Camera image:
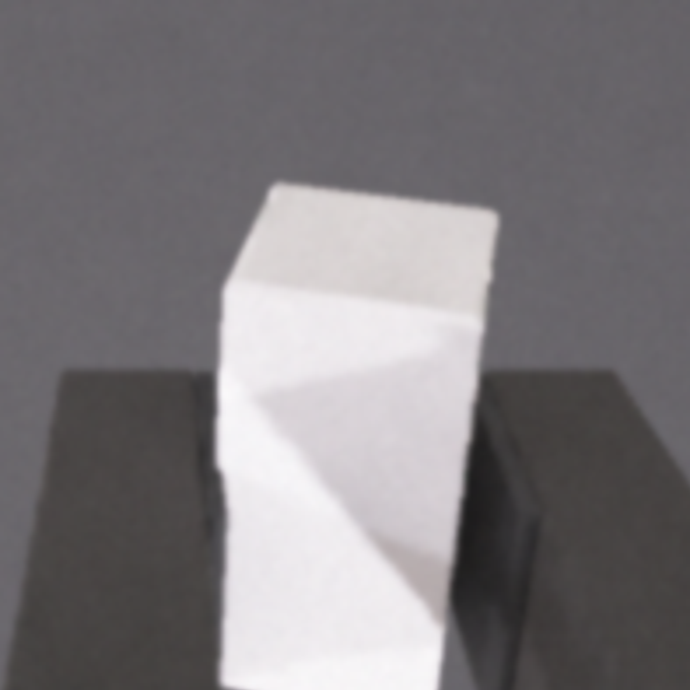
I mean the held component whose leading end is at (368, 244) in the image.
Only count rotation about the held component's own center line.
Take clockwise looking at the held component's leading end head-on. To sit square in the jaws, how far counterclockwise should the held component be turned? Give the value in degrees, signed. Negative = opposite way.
17

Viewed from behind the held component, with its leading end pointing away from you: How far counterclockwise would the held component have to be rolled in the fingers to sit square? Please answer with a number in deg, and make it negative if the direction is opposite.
-17

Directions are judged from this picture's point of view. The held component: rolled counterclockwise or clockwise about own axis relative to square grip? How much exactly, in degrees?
clockwise, 17°

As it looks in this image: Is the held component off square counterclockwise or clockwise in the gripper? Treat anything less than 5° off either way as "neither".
clockwise
